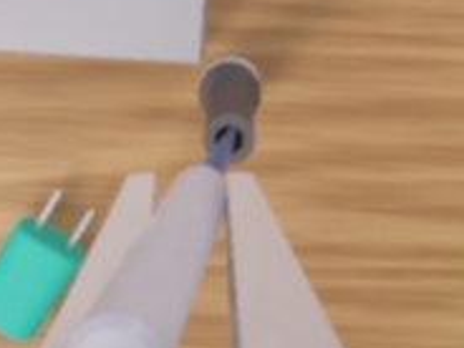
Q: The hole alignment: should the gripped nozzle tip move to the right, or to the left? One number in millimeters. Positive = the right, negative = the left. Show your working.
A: Tip at [233, 128], hole at [229, 139]
Gap along the axis ≈ 8.2 mm
Pushed straight in, it lands at [233, 121]
Its miss has a component of 4.3 px to the right
Scale that way ≈ 4.21 px/mm
Offset = 4.3 / 4.21 = 1.0 mm
=> -1.0

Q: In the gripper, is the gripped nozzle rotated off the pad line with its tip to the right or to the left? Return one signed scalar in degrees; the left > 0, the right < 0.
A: -9

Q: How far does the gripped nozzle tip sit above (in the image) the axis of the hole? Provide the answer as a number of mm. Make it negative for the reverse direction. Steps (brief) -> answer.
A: Tip at [233, 128], hole at [229, 139]
Gap along the axis ≈ 8.2 mm
Pushed straight in, it lands at [233, 121]
Its miss has a component of 18.6 px toward the top of the picture
Scale that way ≈ 4.1 px/mm
Offset = 18.6 / 4.1 = 4.5 mm
=> 4.5

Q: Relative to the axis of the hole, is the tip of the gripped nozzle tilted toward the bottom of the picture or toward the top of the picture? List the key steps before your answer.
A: Tip at [233, 128]
50 mm back along its center line: [204, 187]
If it were straight, that would be at [233, 195]
The difference has a component of 7.8 px toward the top of the picture
At about 5.81 px/mm, that's 7.8 / 5.81 = 1.3 mm
Its tail end leans asin(1.3 / 50) = 1° that way, so its tip points toward the bottom of the picture
=> Down
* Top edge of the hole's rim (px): [229, 125]
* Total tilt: 6°
